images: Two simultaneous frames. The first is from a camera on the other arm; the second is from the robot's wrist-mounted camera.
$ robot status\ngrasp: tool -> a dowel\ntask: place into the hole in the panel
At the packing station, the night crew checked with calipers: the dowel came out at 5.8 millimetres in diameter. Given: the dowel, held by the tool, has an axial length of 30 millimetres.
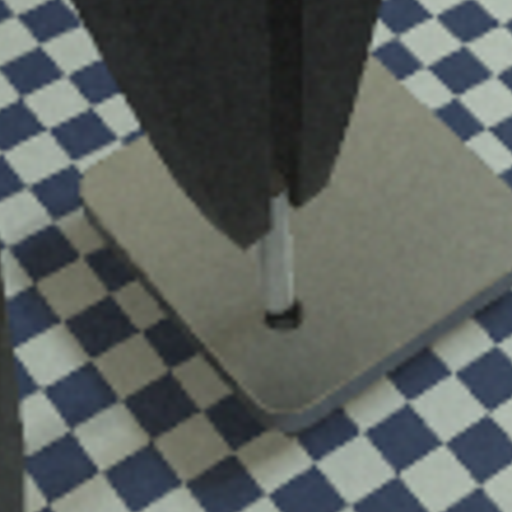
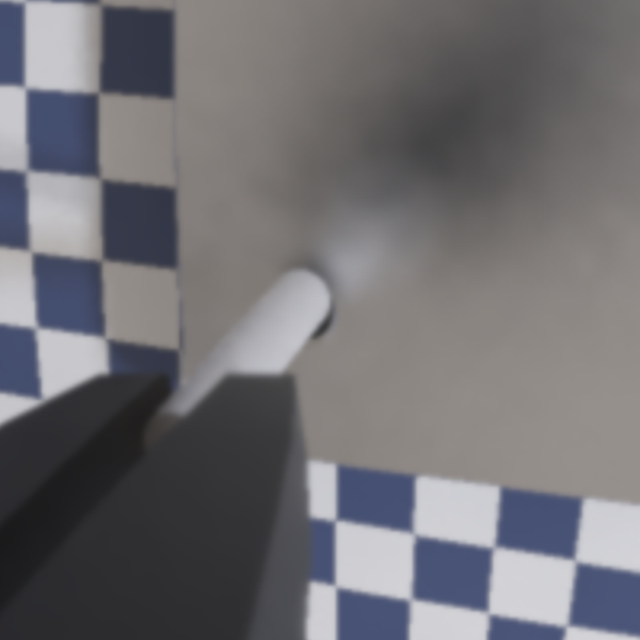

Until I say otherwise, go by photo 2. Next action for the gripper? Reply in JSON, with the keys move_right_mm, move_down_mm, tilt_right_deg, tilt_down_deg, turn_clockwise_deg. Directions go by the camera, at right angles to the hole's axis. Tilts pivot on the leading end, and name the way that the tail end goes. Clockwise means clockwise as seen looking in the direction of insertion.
{"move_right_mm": -0.7, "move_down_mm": 2.3, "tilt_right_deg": 0, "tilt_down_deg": 0, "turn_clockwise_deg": 0}
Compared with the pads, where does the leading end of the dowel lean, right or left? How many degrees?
0 deg
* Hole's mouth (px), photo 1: [283, 313]
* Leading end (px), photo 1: [276, 298]
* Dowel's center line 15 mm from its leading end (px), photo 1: [271, 244]
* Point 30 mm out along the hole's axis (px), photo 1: [274, 201]
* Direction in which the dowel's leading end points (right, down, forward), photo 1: [-0.04, 0.53, 0.85]
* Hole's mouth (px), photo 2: [302, 314]
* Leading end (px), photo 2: [301, 298]
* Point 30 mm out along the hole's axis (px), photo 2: [182, 462]
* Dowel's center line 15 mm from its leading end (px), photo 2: [246, 362]
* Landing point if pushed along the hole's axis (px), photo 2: [306, 292]
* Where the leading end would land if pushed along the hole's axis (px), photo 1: [276, 302]
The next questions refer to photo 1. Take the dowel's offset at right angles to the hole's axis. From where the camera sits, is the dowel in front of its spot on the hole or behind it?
behind
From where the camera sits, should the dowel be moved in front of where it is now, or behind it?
in front
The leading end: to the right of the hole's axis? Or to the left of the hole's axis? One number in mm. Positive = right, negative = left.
-0.9
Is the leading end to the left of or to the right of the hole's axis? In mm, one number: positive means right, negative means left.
-0.9
